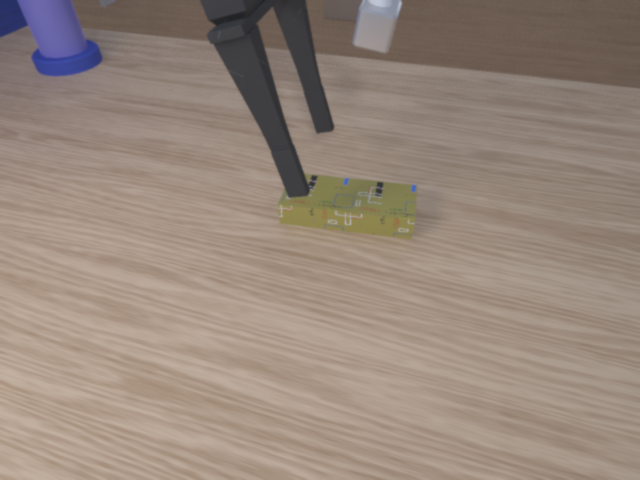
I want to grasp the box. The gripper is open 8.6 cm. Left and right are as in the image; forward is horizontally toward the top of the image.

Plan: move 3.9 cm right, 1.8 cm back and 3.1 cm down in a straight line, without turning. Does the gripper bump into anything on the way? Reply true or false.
false
